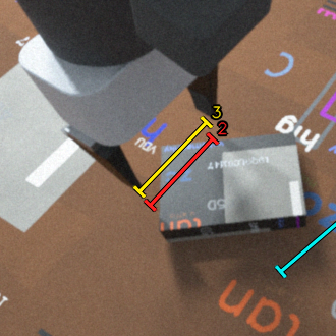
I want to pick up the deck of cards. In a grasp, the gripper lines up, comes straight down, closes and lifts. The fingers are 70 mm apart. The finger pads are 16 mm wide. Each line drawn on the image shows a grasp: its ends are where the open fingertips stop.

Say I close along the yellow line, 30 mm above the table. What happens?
The fingers miss it, and close on air.
